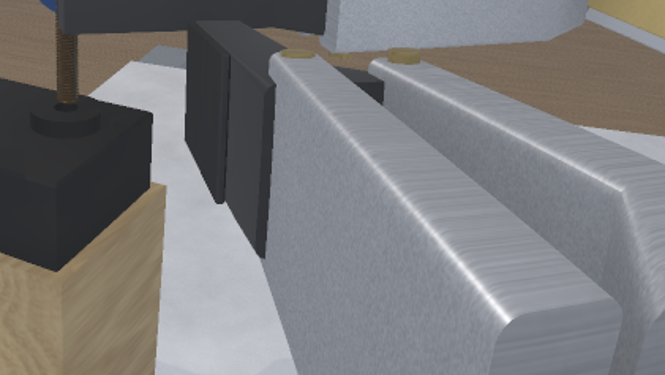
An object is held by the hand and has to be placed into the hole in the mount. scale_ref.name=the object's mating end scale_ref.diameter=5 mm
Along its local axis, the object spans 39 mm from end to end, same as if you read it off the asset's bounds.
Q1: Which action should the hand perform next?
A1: Shift the object 0.0024 m farther from the camera. Then guide it straight in.
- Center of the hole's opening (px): [66, 107]
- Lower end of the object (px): [67, 99]
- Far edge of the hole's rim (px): [66, 102]
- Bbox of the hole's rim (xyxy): [53, 102, 78, 111]
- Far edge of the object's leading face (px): [67, 95]
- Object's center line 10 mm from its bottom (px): [67, 58]
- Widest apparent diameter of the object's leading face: 21 px
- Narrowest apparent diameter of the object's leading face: 9 px
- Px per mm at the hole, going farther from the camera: 1.7
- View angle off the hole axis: 67°
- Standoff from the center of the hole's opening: 0.0029 m
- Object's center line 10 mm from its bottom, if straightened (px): [67, 57]
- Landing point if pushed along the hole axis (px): [67, 111]
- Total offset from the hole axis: 0.0025 m
